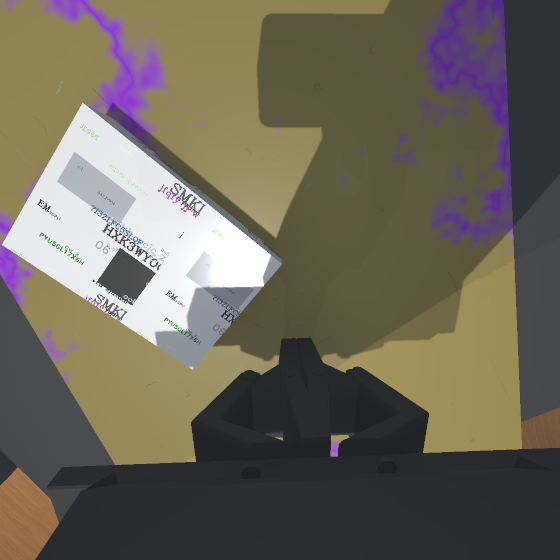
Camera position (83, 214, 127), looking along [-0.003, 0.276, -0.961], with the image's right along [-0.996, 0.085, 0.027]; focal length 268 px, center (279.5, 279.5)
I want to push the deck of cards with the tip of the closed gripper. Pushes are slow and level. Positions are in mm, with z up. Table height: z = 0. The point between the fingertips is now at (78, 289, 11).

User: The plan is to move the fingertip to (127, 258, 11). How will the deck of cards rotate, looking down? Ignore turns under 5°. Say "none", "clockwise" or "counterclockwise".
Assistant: clockwise
